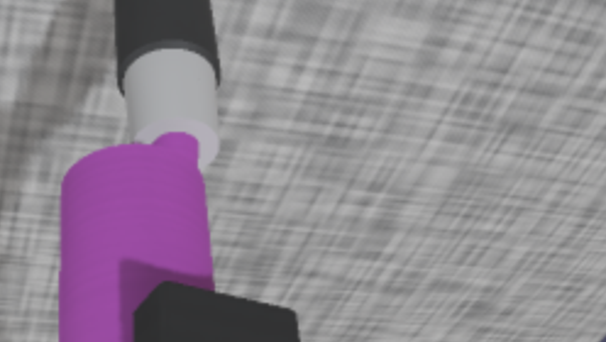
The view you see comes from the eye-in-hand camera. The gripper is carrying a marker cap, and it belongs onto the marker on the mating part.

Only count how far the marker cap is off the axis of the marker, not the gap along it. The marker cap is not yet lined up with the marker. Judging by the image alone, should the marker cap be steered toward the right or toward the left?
Toward the right
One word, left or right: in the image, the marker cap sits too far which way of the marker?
left
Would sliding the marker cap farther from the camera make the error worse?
No
